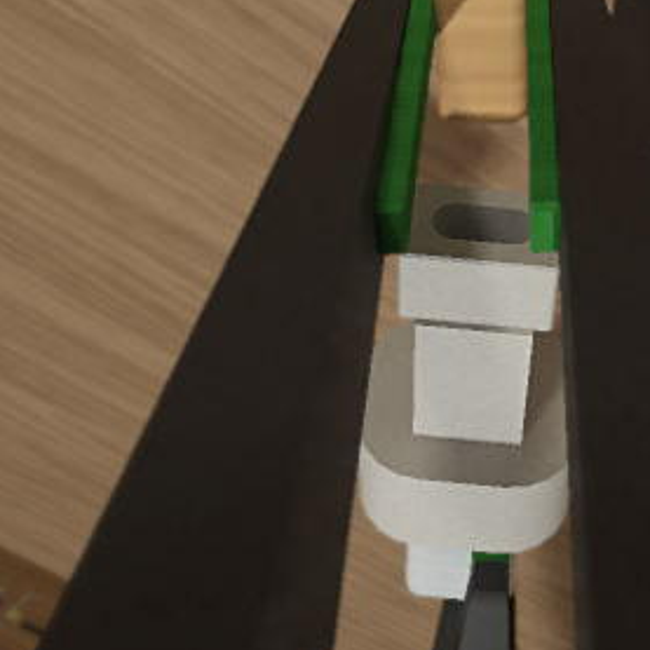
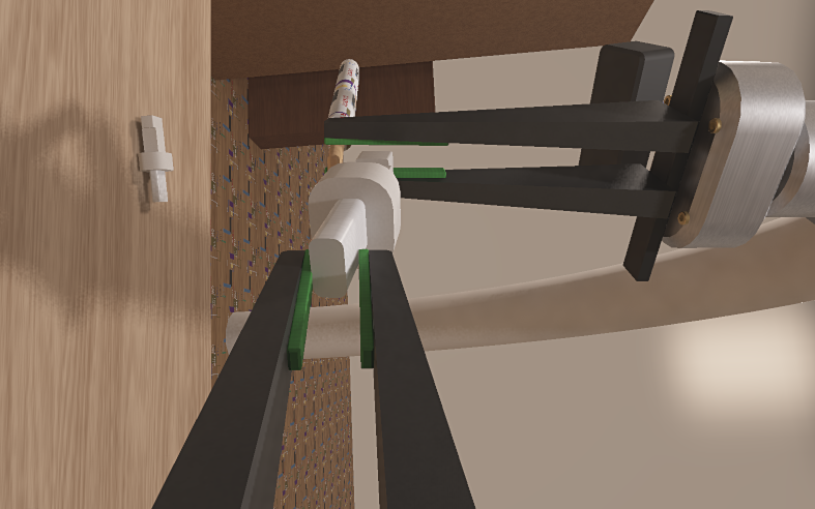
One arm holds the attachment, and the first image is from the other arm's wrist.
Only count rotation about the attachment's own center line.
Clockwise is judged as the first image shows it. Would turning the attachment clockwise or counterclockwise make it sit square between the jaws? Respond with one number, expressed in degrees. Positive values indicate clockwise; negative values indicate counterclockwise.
-3
